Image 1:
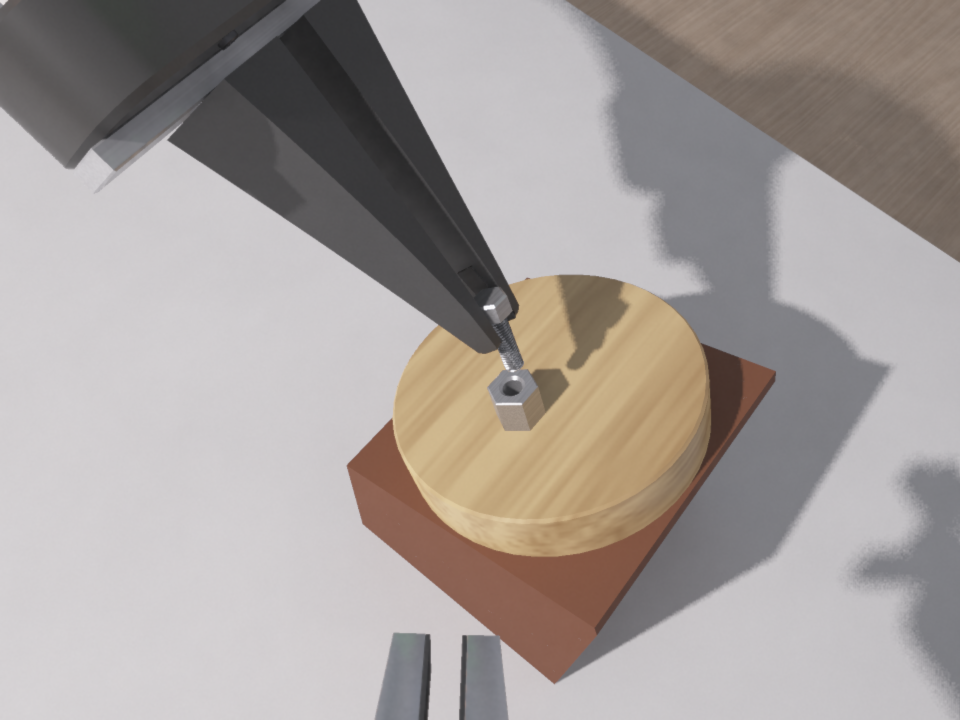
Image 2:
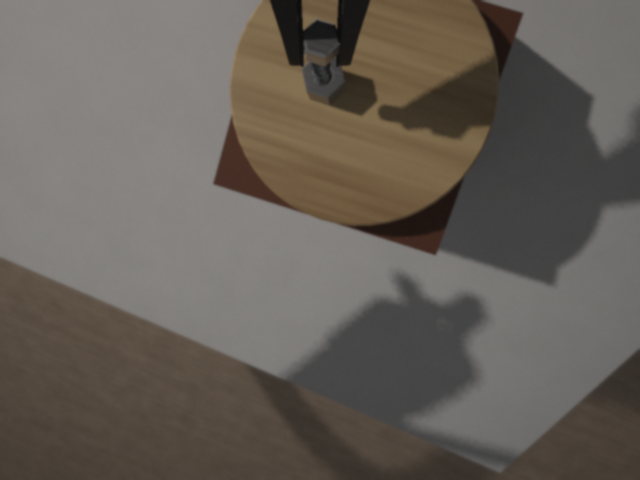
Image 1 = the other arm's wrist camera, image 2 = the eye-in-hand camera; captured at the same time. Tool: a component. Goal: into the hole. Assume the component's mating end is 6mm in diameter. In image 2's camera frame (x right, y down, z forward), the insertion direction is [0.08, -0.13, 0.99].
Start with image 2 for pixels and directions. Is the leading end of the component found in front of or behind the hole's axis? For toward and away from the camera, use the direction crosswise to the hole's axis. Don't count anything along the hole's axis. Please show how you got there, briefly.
Image 2: tip at (320, 76), hole at (323, 74)
Image 1: tip at (514, 365), hole at (511, 386)
Let g be the gap along the axis, d the offset away from image 2's camera, and s the offset to the right in image 2
s ≈ -0.9 mm
In image 2 it looks -0.2 mm out along the axis: 0.27 g + 0.96 d + 0.01 s = -0.2
In image 1 it looks 5.6 mm out along the axis: 0.67 g + 0.25 d + 0.7 s = 5.6
Solving: g = 10.5 mm, d = -3.1 mm
So: In front
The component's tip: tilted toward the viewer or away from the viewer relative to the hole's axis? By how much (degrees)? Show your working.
Tip at (320, 76)
20 mm back along its center line: (320, 48)
If it were straight, that would be at (315, 56)
The difference has a component of 6.7 px away from the viewer
At about 3.69 px/mm, that's 6.7 / 3.69 = 1.8 mm
Its tail end leans asin(1.8 / 20) = 5° that way, so its tip points toward the viewer
So: 5 degrees toward
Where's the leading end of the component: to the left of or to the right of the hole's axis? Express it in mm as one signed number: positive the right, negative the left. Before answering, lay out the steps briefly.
Tip at (320, 76), hole at (323, 74)
Gap along the axis ≈ 10.4 mm
Pushed straight in, it lands at (322, 84)
Its miss has a component of 2.5 px to the left
Scale that way ≈ 2.82 px/mm
Offset = 2.5 / 2.82 = 0.9 mm
So: -0.9
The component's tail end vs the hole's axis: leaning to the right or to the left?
Right
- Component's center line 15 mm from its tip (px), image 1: (499, 327)
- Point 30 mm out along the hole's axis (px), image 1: (489, 318)
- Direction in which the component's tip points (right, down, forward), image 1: [0.31, 0.72, 0.62]
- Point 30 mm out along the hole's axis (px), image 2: (315, 45)
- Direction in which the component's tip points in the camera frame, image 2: [0.00, -0.01, 1.00]
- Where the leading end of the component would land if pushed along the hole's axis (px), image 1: (521, 387)
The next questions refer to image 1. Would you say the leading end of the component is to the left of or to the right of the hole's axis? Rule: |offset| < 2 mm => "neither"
Right
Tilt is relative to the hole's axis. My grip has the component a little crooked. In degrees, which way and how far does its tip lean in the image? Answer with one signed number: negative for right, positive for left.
-3°
